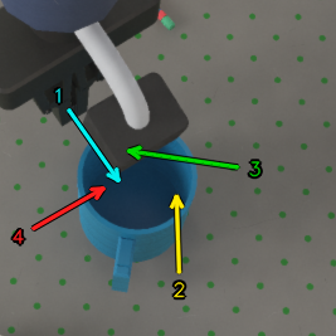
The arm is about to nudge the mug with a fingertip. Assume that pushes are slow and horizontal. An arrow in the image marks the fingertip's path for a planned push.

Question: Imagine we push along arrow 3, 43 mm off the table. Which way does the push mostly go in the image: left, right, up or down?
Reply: left

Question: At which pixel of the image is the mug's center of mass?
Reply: (132, 204)

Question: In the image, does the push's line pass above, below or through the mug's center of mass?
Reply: Above it

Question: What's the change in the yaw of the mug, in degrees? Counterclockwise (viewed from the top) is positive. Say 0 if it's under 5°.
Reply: 53
